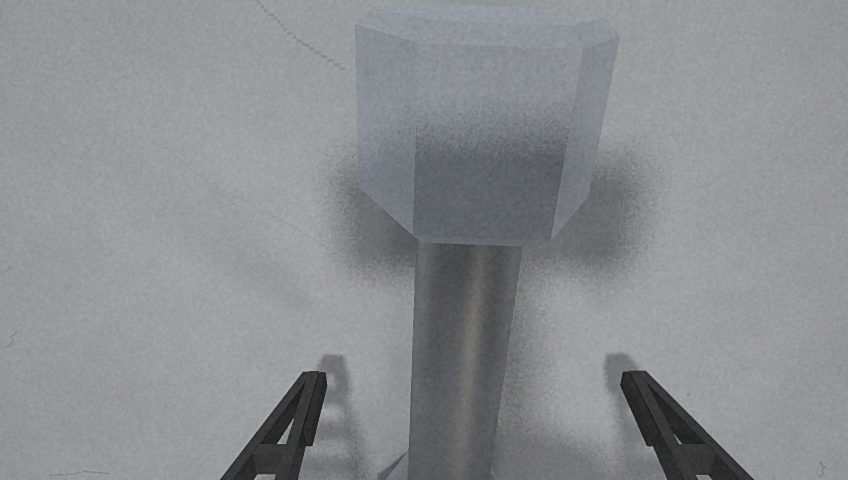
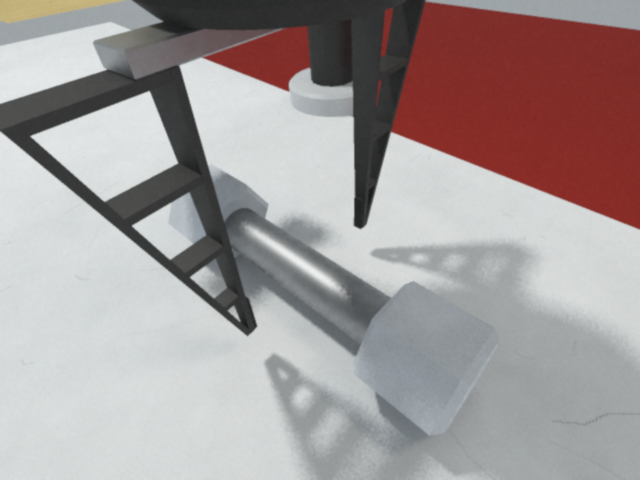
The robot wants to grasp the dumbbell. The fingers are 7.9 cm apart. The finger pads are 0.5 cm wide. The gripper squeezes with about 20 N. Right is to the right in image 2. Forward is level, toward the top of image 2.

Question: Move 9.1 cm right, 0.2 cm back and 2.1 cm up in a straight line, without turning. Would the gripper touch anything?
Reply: Yes
